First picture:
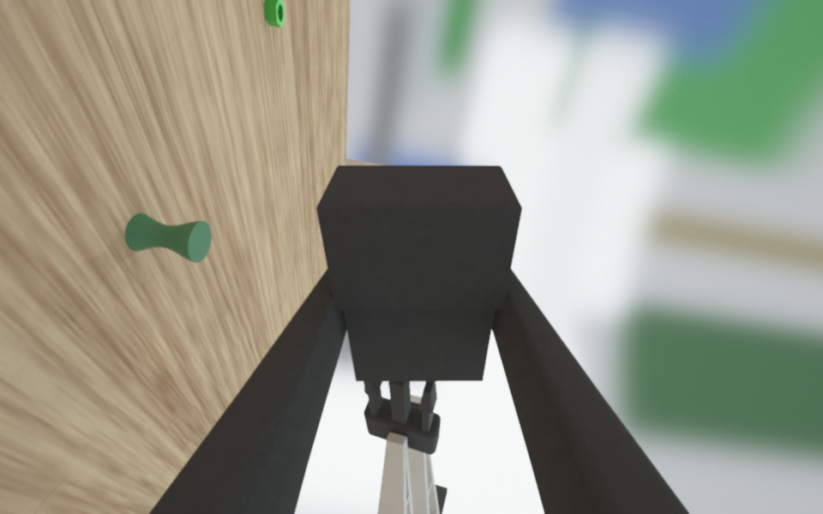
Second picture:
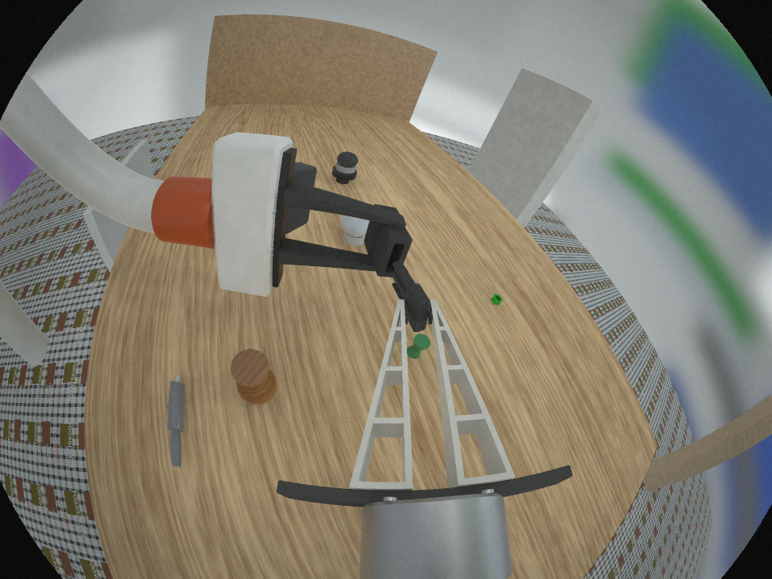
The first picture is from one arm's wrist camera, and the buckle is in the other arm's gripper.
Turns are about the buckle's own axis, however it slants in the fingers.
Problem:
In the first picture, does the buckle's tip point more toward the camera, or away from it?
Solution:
toward

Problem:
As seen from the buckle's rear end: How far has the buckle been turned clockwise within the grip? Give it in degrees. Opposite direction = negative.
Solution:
1.1
